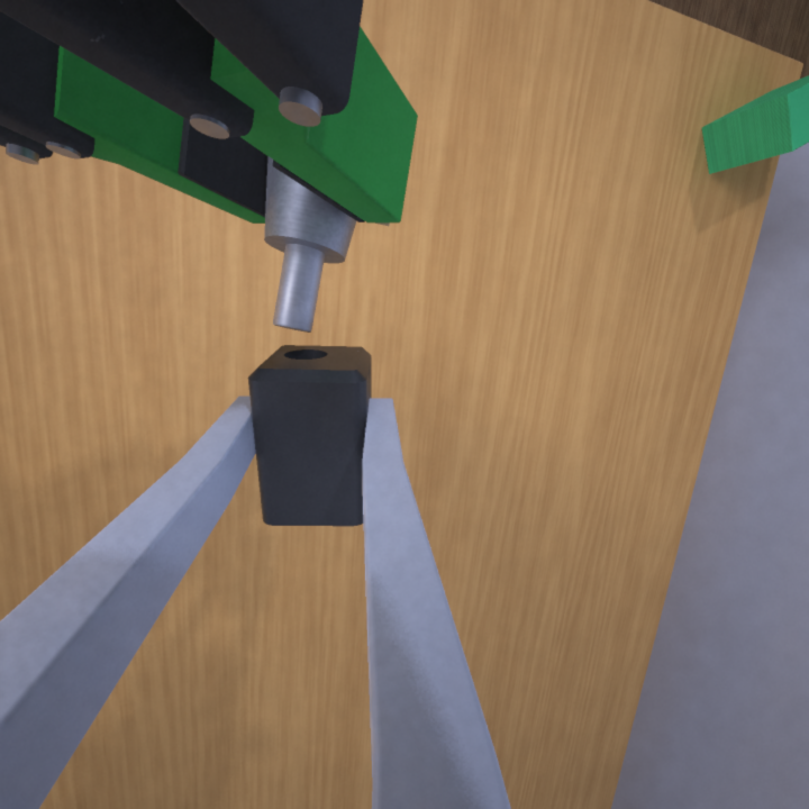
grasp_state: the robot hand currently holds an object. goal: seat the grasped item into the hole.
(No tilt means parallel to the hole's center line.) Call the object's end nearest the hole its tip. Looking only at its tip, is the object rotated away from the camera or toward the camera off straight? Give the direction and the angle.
Toward the camera, 13°
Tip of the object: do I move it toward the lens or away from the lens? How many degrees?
Away from the lens, 13°
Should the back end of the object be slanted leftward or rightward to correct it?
It should be slanted leftward.
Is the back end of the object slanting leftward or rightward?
It slants rightward.
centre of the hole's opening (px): (306, 354)
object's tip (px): (292, 328)
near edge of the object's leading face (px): (292, 327)
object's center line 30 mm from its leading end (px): (314, 197)
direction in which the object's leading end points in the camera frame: [-0.19, 0.98, 0.07]
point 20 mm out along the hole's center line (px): (301, 265)
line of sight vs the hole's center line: 76°
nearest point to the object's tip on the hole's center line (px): (304, 329)
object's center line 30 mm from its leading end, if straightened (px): (282, 184)
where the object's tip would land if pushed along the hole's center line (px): (293, 353)
